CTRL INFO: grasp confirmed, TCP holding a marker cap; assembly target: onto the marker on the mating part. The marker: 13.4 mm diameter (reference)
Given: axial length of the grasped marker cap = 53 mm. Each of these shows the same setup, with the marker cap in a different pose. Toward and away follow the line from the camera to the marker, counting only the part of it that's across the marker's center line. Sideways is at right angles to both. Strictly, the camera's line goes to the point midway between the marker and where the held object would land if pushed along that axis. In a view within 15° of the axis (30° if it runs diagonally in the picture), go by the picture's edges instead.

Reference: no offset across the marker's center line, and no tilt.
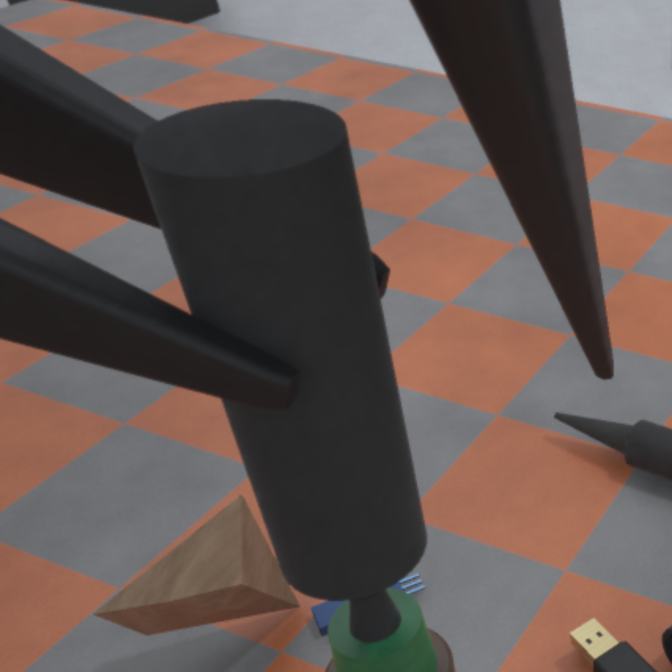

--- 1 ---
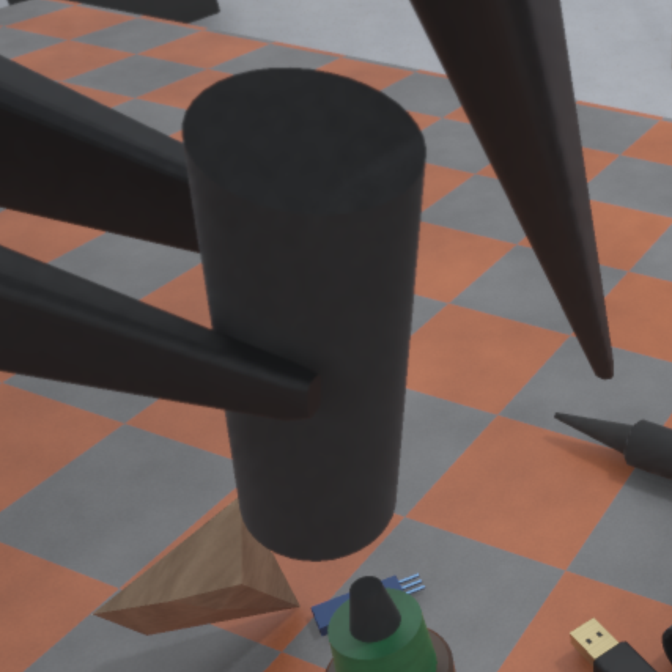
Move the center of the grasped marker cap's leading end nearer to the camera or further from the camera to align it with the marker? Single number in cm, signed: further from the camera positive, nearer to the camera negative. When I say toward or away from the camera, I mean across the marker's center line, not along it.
-0.23
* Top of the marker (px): (365, 587)
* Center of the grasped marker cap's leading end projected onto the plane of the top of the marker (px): (344, 580)
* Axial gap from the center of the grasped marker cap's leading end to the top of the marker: 1.47 cm

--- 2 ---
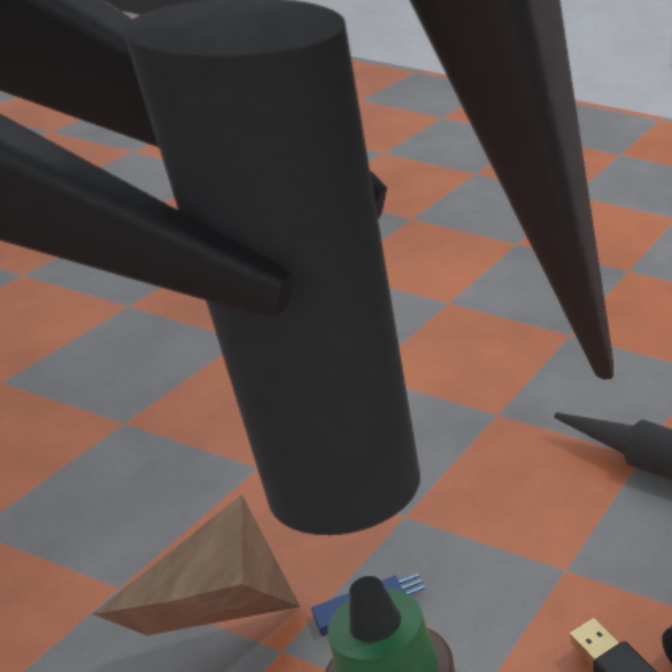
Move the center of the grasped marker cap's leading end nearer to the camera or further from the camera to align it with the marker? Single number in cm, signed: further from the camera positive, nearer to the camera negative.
-0.21
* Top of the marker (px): (365, 587)
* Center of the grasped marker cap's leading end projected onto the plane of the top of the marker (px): (369, 574)
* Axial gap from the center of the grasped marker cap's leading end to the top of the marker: 1.57 cm

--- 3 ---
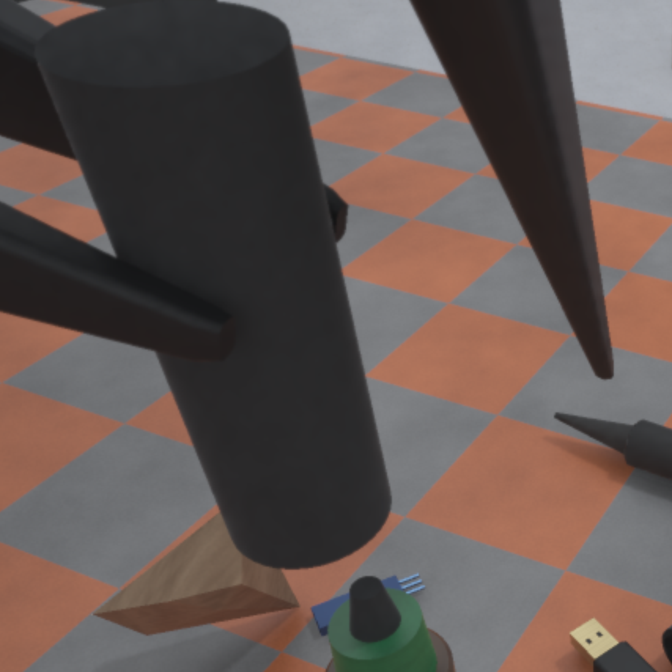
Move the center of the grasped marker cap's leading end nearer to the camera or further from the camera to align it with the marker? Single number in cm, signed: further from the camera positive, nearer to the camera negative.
0.29
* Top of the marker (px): (365, 587)
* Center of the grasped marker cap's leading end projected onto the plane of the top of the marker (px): (342, 611)
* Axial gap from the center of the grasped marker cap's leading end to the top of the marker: 1.77 cm

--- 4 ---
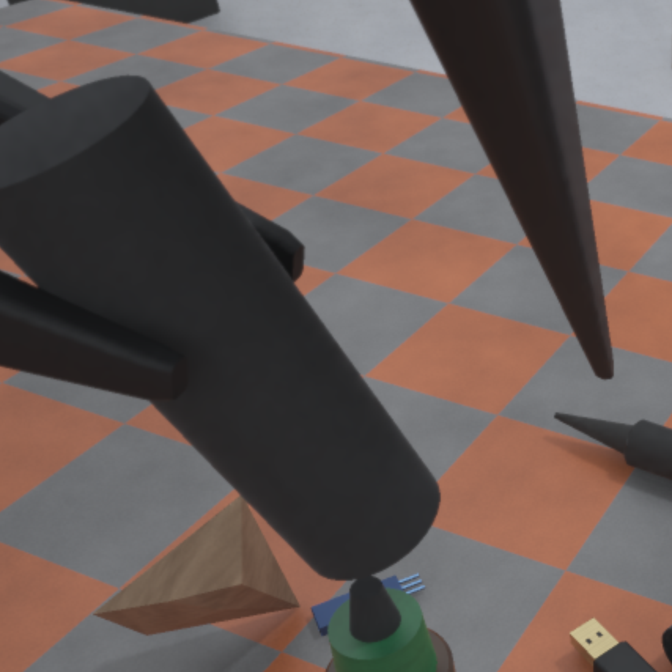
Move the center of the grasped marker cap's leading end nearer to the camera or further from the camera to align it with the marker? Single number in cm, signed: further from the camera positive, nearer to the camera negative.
0.16
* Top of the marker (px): (365, 587)
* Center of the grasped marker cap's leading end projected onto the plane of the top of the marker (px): (390, 590)
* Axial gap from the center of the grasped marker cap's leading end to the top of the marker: 1.25 cm

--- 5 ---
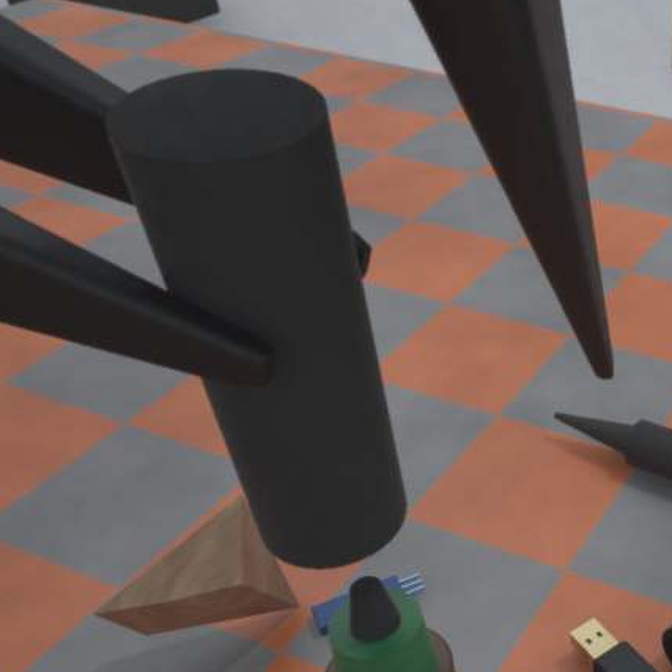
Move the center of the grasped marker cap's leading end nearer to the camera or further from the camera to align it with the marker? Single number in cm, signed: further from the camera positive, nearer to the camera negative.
-0.40
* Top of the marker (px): (365, 587)
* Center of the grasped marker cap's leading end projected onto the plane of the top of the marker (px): (350, 569)
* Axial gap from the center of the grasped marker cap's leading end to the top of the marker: 1.00 cm

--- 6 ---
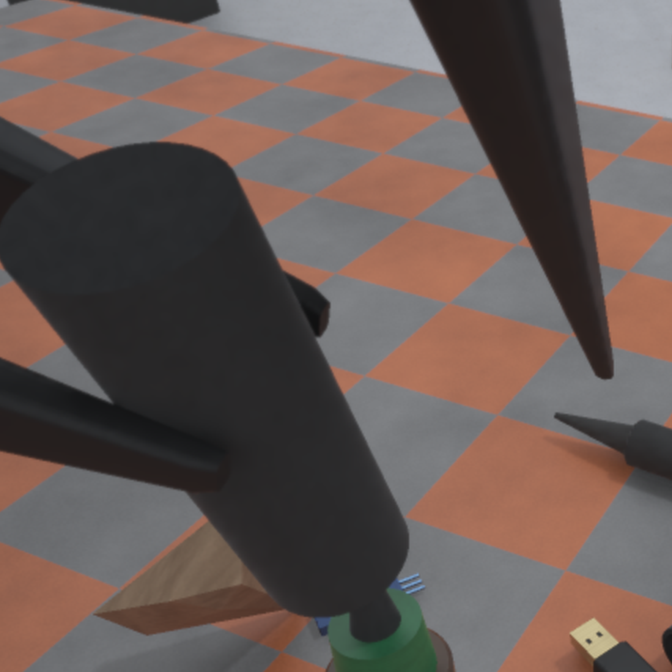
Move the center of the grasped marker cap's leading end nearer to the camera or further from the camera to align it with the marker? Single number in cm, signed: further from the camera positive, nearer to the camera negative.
0.14
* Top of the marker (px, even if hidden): (365, 587)
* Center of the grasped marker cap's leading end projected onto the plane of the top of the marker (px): (350, 600)
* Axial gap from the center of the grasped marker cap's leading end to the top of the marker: 0.87 cm

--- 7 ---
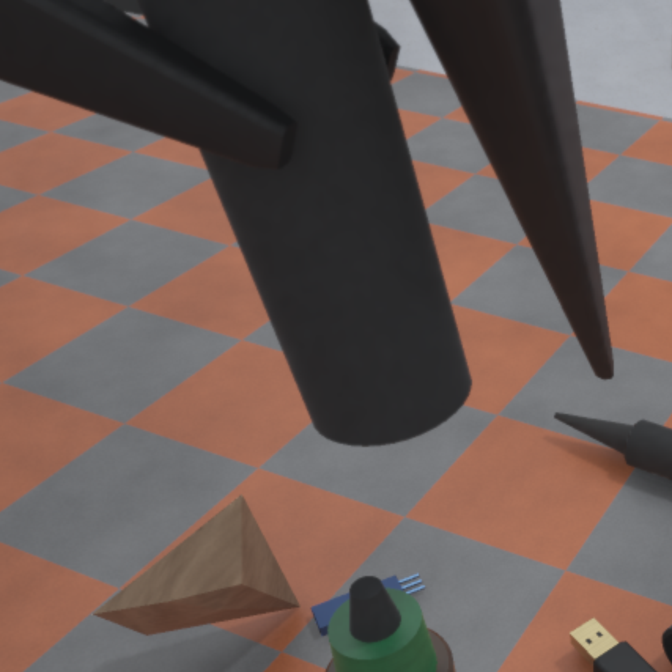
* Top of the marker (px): (365, 587)
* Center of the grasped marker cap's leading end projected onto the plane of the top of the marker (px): (430, 580)
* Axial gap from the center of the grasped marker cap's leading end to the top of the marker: 3.00 cm
